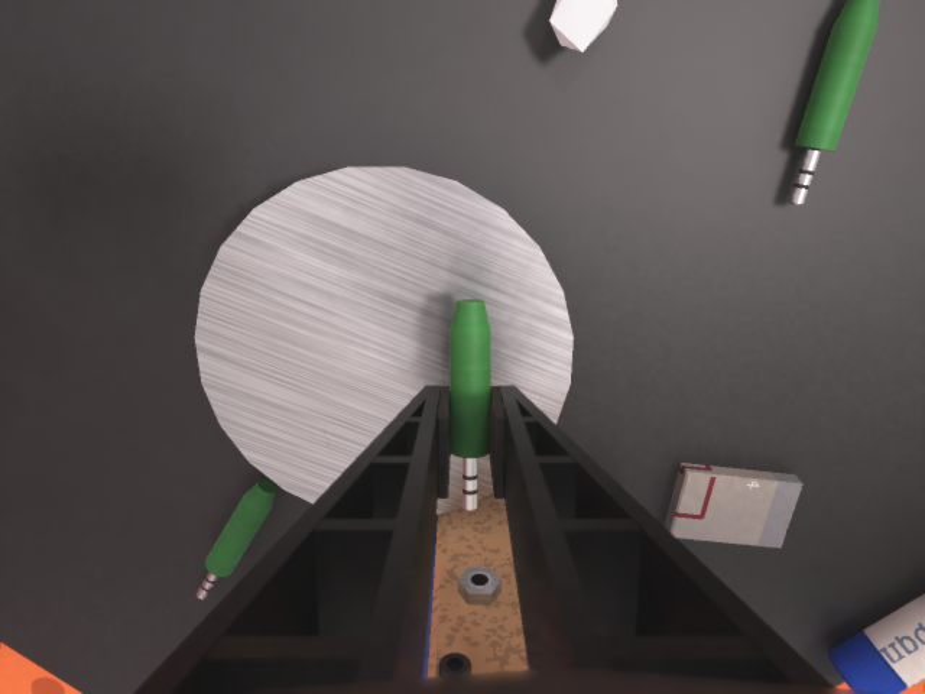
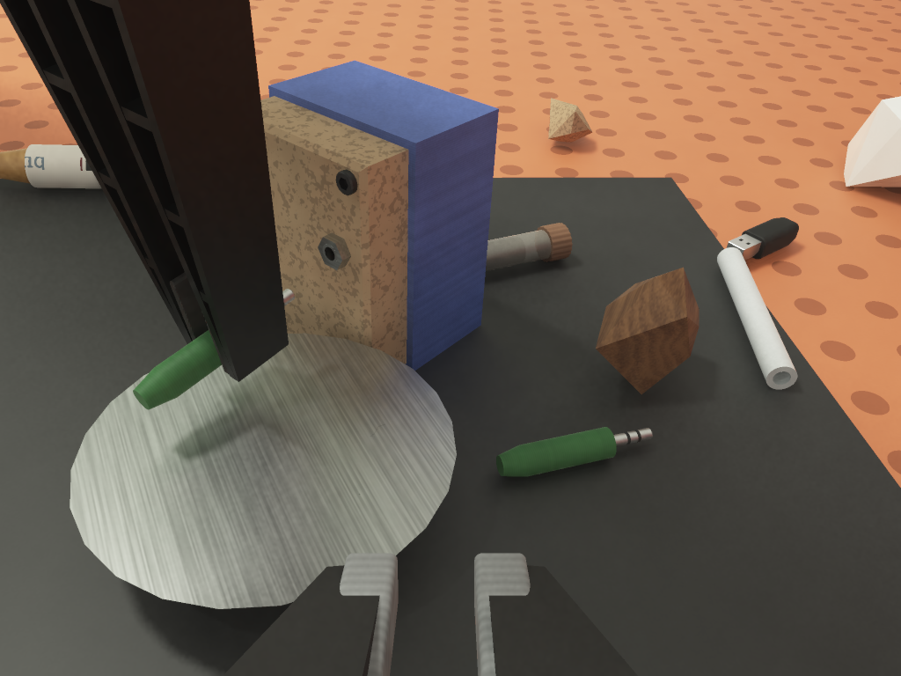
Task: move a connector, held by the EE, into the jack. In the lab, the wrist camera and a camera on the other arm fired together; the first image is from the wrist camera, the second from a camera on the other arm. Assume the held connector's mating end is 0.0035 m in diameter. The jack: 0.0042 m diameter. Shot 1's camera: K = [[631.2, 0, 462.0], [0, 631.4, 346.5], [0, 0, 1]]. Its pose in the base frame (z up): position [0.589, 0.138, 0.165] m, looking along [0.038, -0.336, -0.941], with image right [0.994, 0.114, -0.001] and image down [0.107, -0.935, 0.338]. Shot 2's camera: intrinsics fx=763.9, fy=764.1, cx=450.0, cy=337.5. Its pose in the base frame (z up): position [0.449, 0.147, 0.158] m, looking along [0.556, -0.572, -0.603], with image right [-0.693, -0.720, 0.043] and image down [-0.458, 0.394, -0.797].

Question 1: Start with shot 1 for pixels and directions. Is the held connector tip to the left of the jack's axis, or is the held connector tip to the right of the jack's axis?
Left

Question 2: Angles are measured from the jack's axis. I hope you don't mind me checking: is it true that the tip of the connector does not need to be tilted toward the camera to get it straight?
Yes

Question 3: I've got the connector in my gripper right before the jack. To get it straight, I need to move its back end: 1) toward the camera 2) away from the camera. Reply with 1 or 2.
1

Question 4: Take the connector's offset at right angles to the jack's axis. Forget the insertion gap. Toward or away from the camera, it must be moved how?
Toward the camera

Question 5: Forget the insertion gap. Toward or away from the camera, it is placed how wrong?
Too far away from the camera
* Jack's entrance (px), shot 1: (479, 579)
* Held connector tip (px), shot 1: (469, 508)
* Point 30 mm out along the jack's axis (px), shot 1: (482, 467)
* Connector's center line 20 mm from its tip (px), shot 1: (470, 425)
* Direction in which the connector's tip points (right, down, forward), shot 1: [0.00, 0.98, 0.19]
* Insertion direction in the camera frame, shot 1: [-0.01, 0.94, 0.34]
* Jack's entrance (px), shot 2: (329, 253)
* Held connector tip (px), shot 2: (291, 293)
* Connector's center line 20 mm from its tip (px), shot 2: (234, 334)
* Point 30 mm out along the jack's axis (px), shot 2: (243, 296)
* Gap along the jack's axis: 16.5 mm
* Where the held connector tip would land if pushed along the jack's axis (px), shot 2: (336, 269)
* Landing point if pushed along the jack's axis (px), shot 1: (468, 567)

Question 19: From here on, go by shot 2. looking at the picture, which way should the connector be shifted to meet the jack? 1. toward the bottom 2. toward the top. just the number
2
